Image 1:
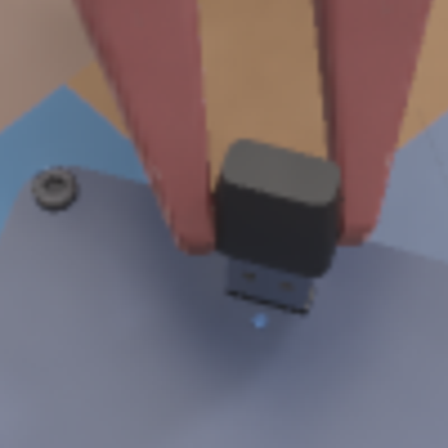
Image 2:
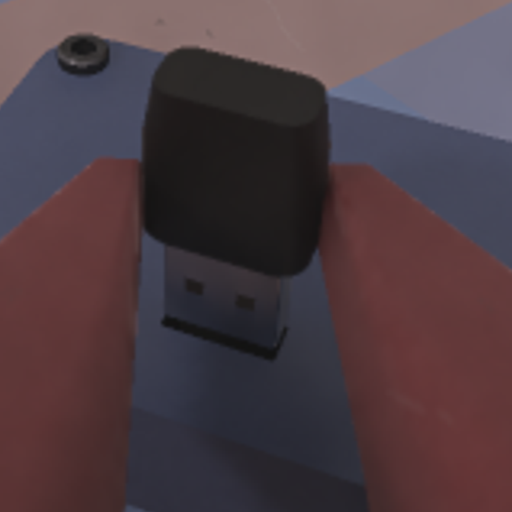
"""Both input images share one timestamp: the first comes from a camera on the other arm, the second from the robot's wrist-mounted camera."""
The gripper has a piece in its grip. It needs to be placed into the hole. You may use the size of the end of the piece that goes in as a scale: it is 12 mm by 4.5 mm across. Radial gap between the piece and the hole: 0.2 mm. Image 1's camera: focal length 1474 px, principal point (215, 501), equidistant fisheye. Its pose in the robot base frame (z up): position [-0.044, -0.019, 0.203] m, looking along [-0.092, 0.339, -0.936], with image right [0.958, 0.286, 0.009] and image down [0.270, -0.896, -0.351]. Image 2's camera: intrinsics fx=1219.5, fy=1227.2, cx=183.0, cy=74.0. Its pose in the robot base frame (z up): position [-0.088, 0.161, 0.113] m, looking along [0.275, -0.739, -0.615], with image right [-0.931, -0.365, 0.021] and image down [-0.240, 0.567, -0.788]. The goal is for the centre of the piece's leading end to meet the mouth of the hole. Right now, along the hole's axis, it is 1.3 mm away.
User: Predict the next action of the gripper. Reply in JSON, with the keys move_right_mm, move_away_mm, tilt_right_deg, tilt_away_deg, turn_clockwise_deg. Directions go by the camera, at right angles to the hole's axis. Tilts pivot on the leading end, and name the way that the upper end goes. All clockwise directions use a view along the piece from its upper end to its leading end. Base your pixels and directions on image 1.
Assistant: {"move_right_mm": 0.0, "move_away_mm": 0.1, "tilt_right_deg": 0, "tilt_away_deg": 0, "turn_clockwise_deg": 0}
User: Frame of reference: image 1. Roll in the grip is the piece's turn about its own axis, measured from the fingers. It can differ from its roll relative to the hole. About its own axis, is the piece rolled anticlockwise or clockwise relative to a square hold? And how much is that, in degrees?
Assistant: Clockwise, 21°
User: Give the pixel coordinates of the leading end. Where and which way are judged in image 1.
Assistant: (270, 287)
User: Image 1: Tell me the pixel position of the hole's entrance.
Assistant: (270, 291)
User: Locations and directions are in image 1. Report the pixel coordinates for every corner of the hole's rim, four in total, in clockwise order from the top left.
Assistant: (234, 266), (316, 288), (307, 316), (224, 294)
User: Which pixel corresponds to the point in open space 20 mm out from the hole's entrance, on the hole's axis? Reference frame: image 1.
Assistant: (276, 219)
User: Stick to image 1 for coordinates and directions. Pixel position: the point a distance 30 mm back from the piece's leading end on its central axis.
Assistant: (280, 171)
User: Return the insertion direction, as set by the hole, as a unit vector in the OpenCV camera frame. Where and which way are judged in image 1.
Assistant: [-0.01, 0.35, 0.94]
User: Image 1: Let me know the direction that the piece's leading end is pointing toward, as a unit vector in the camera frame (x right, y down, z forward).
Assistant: [-0.01, 0.36, 0.93]
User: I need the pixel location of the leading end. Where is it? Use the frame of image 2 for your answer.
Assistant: (225, 316)
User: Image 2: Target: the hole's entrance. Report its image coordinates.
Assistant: (224, 325)
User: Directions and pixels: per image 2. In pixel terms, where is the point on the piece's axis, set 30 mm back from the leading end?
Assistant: (239, 85)
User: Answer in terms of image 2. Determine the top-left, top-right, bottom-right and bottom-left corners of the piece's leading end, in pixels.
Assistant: (178, 284), (288, 318), (274, 351), (162, 315)
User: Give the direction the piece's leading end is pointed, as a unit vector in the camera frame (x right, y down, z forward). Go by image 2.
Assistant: [-0.02, 0.78, 0.62]
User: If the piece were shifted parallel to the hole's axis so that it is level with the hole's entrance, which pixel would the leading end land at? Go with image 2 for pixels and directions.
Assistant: (224, 325)
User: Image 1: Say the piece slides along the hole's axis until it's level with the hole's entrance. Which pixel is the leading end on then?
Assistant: (270, 292)
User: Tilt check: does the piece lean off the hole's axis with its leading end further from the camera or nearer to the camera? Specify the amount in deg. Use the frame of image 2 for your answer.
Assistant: 0°
